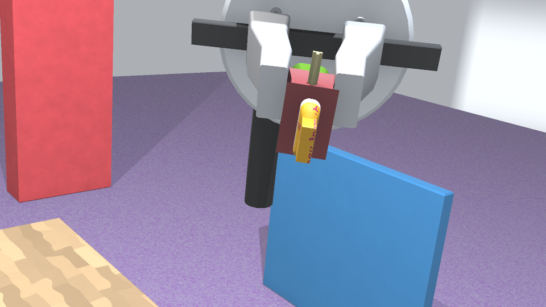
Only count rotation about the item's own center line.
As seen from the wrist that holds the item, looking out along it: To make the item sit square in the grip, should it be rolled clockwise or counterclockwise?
Clockwise
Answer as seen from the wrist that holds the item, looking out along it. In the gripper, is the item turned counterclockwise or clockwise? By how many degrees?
3.2° counterclockwise
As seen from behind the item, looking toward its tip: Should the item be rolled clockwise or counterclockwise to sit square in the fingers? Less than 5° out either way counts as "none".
none
